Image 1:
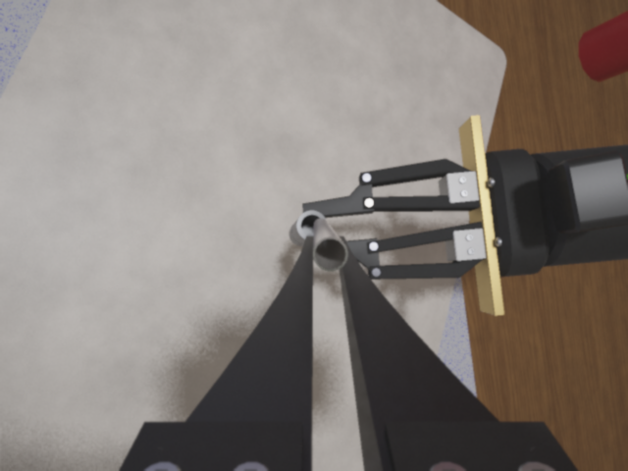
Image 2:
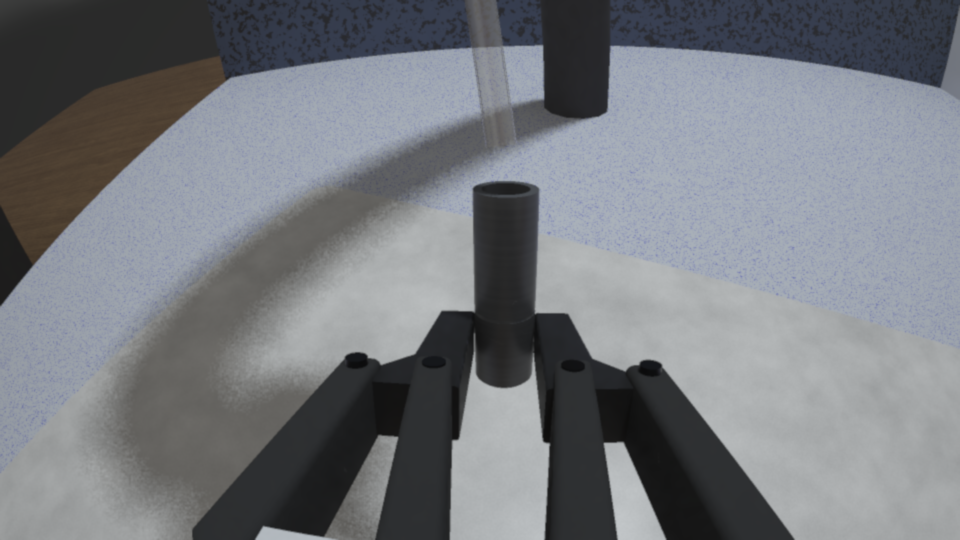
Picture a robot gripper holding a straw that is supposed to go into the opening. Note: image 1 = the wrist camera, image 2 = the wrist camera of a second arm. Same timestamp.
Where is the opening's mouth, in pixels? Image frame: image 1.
(312, 225)
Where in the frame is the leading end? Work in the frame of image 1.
(320, 225)
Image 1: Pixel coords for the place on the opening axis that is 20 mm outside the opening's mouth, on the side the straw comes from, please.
(317, 221)
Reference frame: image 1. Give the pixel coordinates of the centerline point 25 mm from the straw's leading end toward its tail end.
(321, 228)
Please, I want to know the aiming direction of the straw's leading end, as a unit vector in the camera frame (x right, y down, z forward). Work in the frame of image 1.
[0.00, -0.07, 1.00]
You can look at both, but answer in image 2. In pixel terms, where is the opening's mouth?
(506, 188)
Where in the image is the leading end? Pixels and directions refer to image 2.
(501, 145)
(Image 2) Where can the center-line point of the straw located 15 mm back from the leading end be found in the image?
(492, 80)
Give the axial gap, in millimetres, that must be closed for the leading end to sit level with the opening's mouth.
10.7 mm
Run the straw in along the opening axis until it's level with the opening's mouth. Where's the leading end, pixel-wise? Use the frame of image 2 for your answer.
(501, 191)
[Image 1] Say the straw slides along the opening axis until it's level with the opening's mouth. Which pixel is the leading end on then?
(317, 227)
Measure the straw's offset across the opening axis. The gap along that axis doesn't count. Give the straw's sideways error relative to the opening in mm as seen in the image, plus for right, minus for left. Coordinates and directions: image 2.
-1.1 mm
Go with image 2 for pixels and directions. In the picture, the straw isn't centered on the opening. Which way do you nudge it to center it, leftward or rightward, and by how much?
Rightward, 1.1 mm
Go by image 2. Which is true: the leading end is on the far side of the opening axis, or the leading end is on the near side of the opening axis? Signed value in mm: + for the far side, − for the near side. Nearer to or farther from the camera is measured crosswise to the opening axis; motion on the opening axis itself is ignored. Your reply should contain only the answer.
-2.7
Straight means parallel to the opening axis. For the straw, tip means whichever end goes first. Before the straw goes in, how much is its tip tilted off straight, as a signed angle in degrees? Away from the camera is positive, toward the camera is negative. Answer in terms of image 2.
-9°
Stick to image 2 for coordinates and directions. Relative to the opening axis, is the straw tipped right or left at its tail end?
left
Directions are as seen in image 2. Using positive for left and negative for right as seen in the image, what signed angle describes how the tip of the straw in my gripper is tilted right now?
-8°
